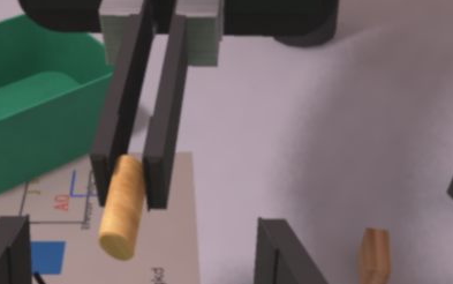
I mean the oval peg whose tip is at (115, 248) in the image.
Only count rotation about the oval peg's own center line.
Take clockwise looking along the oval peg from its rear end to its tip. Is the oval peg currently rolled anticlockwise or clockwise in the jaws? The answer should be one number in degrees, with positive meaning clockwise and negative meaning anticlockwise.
24.8

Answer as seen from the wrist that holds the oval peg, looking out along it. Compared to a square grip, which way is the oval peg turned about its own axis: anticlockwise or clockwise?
clockwise

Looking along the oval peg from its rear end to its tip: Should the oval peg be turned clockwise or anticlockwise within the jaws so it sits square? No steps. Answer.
anticlockwise

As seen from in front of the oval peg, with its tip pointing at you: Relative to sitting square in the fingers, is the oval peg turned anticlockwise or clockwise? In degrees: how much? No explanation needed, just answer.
24.8 deg anticlockwise

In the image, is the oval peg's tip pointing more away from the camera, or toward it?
toward
